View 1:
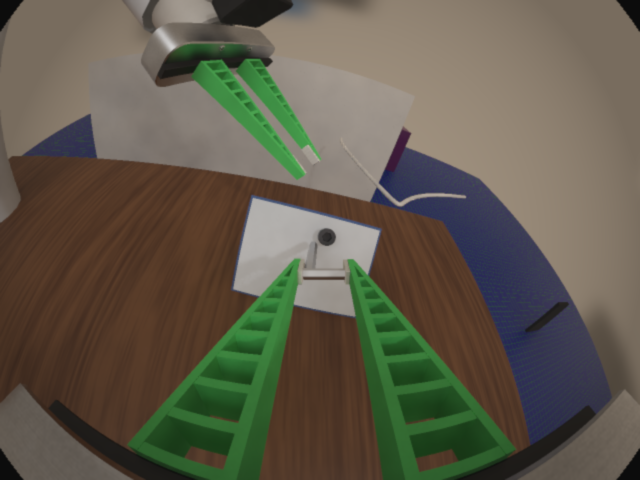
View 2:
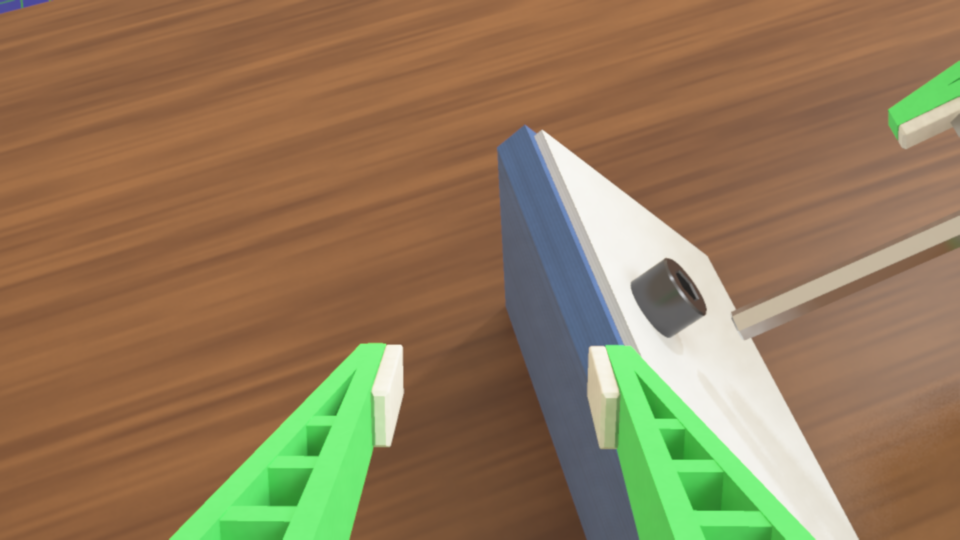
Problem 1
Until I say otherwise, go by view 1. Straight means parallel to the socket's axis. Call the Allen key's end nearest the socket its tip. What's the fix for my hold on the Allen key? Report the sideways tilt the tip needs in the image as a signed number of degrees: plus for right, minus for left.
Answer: -6°
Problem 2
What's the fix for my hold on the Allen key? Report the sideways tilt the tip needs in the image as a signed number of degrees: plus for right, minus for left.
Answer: -6°
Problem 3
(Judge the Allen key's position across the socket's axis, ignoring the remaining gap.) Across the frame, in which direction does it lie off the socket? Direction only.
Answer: left
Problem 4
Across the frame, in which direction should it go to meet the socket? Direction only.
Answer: right
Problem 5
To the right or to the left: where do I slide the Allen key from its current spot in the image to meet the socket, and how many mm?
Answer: To the right, 10.0 mm
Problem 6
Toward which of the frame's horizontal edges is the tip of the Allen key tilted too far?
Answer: Toward the top edge
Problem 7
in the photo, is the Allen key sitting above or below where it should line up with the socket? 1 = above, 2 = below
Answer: 2
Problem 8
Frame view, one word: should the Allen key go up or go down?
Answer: up
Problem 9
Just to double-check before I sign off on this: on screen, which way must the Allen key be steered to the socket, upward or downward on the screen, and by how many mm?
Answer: Upward, 5.1 mm
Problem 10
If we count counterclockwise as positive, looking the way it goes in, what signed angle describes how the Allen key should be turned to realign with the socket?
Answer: -15°
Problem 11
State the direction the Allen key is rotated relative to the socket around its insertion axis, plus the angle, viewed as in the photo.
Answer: counterclockwise, 15°
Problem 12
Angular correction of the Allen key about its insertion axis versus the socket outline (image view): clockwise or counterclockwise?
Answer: clockwise
